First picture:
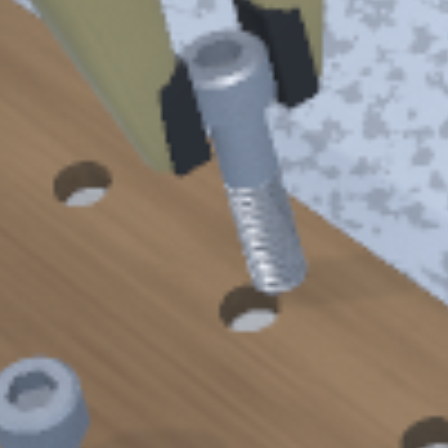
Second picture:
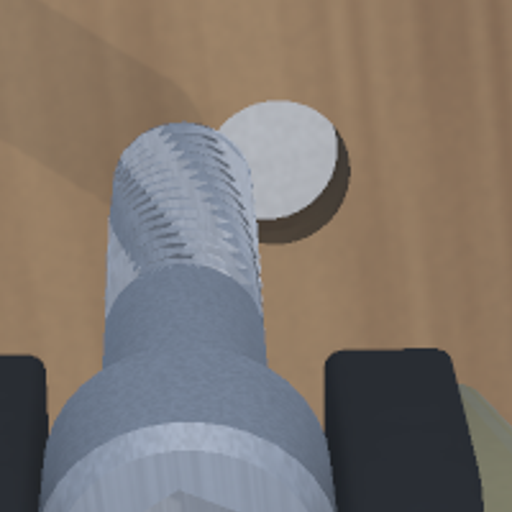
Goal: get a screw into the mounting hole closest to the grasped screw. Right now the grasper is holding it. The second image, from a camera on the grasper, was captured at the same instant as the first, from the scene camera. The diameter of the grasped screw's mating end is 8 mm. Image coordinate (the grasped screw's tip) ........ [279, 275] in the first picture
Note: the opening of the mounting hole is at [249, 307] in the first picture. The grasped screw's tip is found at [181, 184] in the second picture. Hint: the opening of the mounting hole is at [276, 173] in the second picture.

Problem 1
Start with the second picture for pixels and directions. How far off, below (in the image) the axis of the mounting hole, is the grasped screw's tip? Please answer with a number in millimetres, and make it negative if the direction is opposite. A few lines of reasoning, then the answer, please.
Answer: Leading end at [181, 184], mounting hole at [276, 173]
Gap along the axis ≈ 2.1 mm
Pushed straight in, it lands at [179, 175]
Its miss has a component of 1.2 px down in the image
Scale that way ≈ 17.07 px/mm
Offset = 1.2 / 17.07 = 0.1 mm
Answer: 0.1
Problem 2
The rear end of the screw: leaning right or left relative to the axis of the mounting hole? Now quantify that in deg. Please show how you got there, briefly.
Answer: Leading end at [181, 184]
30 mm back along its center line: [186, 462]
If it were straight, that would be at [223, 349]
The difference has a component of 35.1 px left
At about 23.15 px/mm, that's 35.1 / 23.15 = 1.5 mm
Its rear end leans asin(1.5 / 30) = 3° that way, so its leading end points right
Answer: 3° left
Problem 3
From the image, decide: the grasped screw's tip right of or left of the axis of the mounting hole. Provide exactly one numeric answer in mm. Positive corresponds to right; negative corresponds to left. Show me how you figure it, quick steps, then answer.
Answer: Leading end at [181, 184], mounting hole at [276, 173]
Gap along the axis ≈ 2.1 mm
Pushed straight in, it lands at [179, 175]
Its miss has a component of 97.0 px left
Scale that way ≈ 17.5 px/mm
Offset = 97.0 / 17.5 = 5.5 mm
Answer: -5.5
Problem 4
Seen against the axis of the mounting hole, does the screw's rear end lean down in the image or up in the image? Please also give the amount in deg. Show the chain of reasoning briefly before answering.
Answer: Leading end at [181, 184]
30 mm back along its center line: [186, 462]
If it were straight, that would be at [223, 349]
The difference has a component of 116.4 px down in the image
At about 21.93 px/mm, that's 116.4 / 21.93 = 5.3 mm
Its rear end leans asin(5.3 / 30) = 10° that way, so its leading end points up in the image
Answer: 10° down
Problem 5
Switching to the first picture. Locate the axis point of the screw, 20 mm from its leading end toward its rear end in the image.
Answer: [248, 161]
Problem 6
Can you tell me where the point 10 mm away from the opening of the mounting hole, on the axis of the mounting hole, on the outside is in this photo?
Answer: [238, 259]
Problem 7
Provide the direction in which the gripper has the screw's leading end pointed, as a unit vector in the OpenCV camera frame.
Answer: [0.22, 0.83, 0.51]
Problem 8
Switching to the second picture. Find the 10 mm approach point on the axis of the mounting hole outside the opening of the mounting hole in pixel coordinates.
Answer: [295, 217]
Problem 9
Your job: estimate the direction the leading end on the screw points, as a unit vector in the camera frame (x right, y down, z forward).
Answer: [0.02, -0.42, 0.91]
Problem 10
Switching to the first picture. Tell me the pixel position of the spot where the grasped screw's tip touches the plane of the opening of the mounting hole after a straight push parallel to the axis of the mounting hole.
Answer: [282, 285]
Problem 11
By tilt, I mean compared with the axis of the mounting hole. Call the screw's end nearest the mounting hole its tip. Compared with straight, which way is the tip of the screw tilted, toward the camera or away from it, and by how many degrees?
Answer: Toward the camera, 10°
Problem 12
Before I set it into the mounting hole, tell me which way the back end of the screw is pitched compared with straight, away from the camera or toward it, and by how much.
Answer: Away from the camera by 10°
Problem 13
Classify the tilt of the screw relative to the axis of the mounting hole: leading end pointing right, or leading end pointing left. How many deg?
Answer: 2° right
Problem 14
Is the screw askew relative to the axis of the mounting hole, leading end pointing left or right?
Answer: Right
